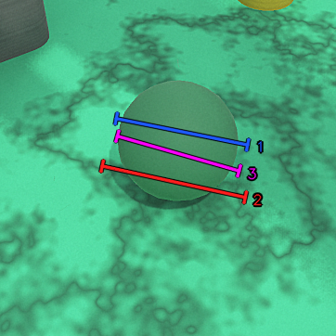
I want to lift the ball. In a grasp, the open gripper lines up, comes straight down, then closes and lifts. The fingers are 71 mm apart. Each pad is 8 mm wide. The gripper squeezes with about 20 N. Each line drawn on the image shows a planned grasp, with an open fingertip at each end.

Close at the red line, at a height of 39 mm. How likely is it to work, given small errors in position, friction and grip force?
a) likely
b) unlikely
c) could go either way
b
